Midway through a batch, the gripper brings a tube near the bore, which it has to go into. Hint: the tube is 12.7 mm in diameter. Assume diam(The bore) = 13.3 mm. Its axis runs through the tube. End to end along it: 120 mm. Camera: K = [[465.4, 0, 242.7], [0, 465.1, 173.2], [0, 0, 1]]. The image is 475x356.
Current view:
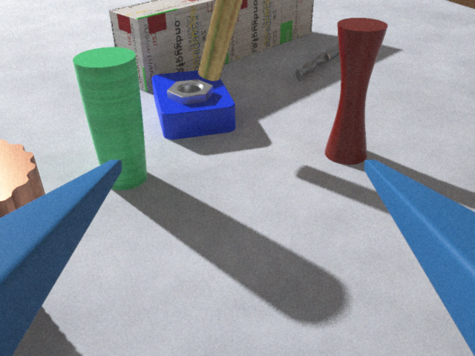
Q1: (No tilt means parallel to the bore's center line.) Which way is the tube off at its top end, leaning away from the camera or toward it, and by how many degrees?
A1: Toward the camera, 9°
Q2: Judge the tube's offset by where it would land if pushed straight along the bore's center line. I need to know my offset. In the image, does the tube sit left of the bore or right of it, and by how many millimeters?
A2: Right of it, 11.5 mm
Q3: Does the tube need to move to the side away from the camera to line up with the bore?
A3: Yes
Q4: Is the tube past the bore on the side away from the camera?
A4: No
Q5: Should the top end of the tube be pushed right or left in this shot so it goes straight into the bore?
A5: Left.
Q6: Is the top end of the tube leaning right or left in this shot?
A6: Right.
